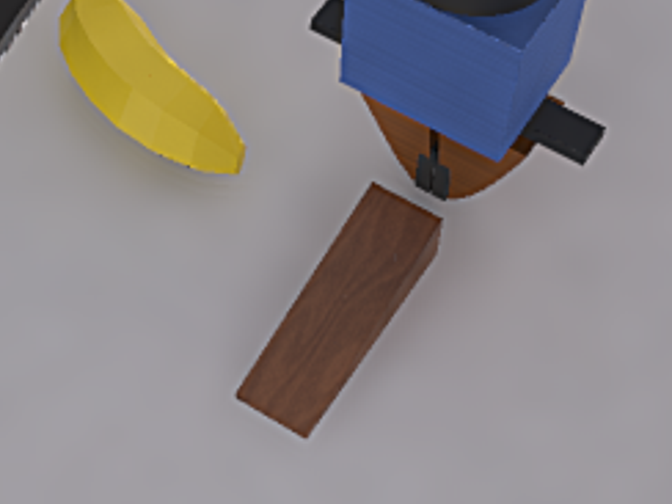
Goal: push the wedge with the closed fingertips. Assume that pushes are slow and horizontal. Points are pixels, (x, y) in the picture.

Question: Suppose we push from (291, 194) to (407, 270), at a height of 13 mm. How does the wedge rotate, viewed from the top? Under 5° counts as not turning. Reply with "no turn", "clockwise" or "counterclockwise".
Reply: clockwise
